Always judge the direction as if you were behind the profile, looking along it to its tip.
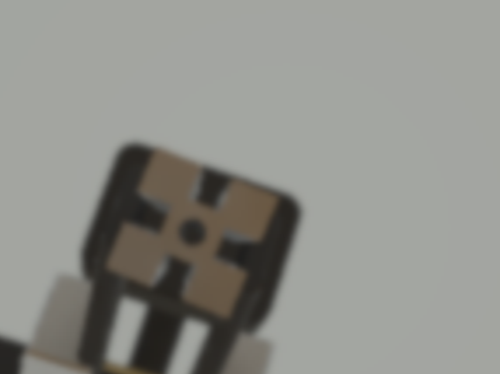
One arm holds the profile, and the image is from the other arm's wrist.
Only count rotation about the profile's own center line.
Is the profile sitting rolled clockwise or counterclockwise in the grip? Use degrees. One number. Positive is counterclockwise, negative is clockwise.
+4
